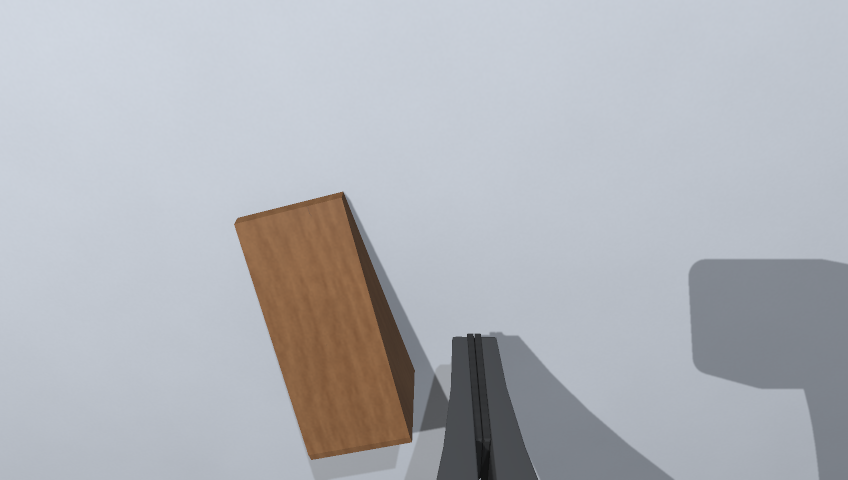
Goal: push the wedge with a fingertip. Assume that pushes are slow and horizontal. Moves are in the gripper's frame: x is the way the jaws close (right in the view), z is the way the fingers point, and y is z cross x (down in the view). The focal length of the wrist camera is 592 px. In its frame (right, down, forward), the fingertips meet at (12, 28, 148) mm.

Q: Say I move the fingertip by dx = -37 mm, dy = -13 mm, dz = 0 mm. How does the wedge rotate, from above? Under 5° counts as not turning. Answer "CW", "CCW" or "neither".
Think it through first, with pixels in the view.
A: The push goes from (472, 353) to (318, 312).
In the view, it goes mostly left.
The center of mass is at (339, 344). Projected to the push's height, it's at (337, 355).
The push's line passes above the center of mass.
Pushing left, above the center of mass, turns it counterclockwise.
Answer: CCW

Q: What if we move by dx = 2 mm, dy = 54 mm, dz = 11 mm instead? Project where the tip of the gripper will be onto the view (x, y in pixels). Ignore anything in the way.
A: (471, 457)
